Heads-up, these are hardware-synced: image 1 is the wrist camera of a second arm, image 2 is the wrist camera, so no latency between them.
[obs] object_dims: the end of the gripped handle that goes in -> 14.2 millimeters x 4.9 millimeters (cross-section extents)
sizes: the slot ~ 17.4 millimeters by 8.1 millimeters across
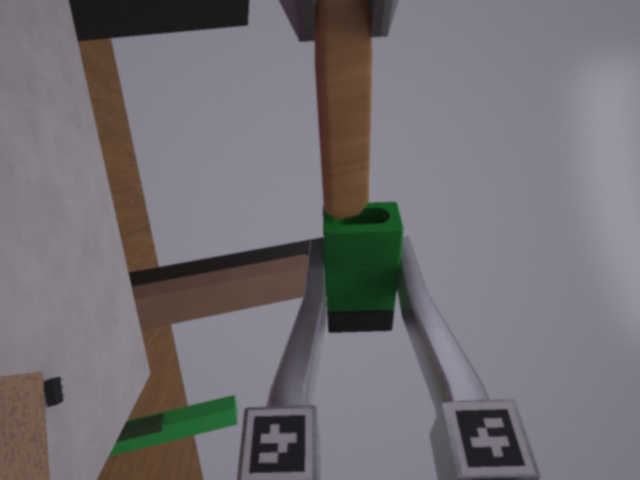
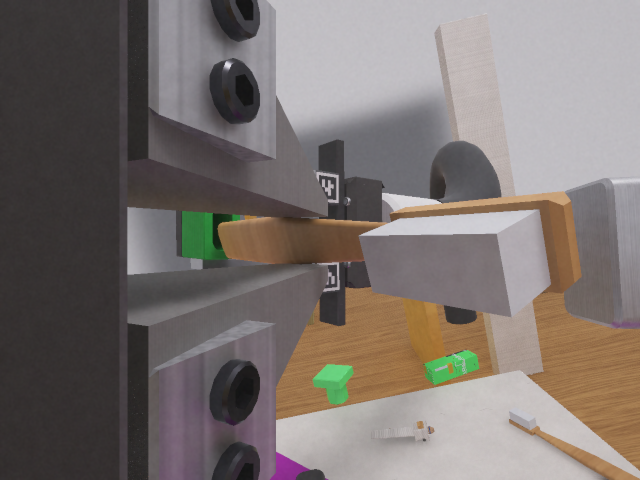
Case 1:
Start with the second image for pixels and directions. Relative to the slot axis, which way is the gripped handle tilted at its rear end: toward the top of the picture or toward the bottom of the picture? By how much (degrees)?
down, 1 degree
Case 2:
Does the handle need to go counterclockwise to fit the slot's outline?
No
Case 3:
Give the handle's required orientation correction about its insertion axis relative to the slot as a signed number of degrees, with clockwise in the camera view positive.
18°
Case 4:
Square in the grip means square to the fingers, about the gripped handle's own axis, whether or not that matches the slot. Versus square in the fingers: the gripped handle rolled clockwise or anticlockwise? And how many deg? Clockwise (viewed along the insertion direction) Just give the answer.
anticlockwise, 18 degrees
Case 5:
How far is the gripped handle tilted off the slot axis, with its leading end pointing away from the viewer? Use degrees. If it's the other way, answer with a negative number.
0
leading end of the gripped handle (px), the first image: [346, 214]
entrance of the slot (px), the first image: [361, 216]
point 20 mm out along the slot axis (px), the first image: [363, 158]
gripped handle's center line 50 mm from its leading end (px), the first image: [343, 39]
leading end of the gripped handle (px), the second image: [224, 240]
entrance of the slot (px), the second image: [222, 228]
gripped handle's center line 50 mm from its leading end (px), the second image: [285, 240]
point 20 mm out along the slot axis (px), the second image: [241, 226]
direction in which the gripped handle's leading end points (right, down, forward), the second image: [-0.56, 0.00, 0.83]
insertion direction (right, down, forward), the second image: [-0.55, 0.01, 0.83]
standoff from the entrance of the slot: 1.1 mm
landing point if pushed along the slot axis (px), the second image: [223, 240]
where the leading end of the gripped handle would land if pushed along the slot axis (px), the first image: [346, 217]
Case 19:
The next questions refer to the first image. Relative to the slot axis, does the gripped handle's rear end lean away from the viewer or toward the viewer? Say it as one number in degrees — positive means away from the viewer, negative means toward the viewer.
0
